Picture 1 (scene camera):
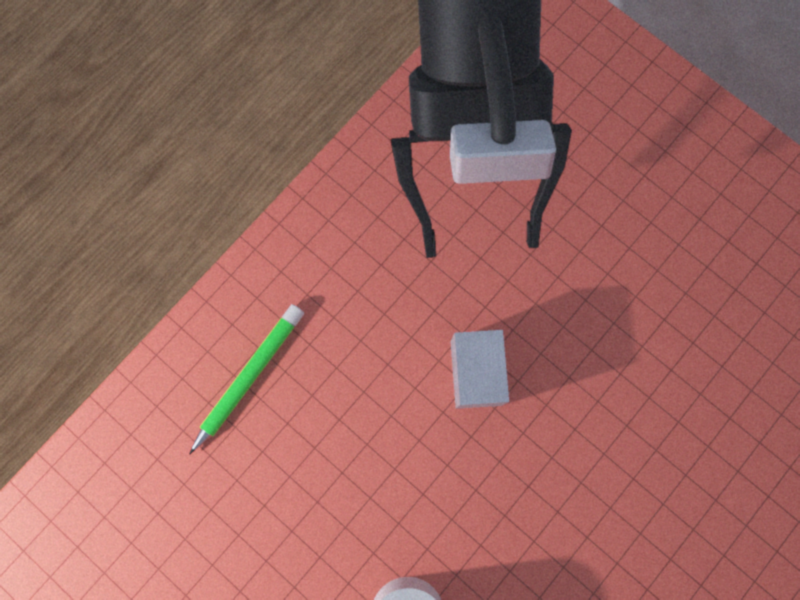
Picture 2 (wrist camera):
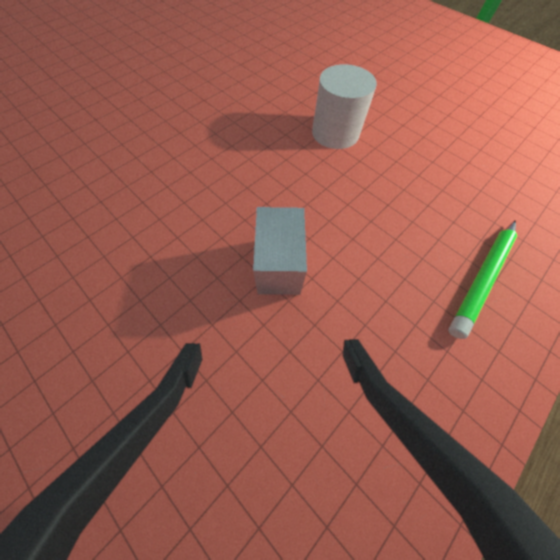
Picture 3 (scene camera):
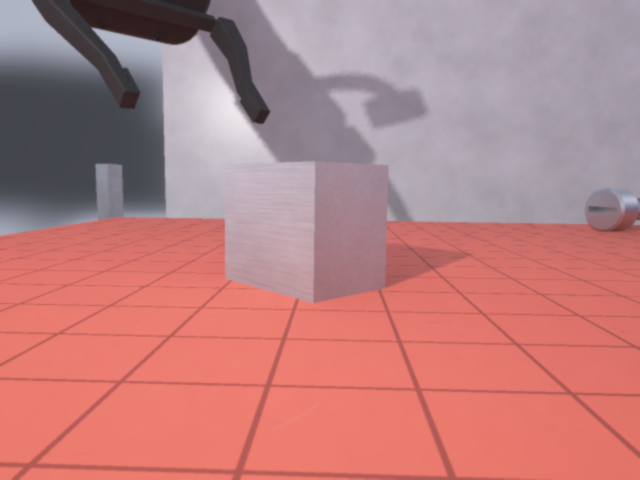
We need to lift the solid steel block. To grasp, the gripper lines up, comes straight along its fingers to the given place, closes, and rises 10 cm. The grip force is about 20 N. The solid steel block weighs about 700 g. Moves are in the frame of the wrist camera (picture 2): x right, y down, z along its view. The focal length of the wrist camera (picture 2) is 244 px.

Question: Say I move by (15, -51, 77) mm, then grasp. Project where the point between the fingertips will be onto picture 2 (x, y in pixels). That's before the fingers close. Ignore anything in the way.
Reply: (295, 257)

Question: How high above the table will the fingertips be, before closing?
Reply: 25 mm

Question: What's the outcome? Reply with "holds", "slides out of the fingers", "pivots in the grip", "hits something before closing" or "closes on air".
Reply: holds
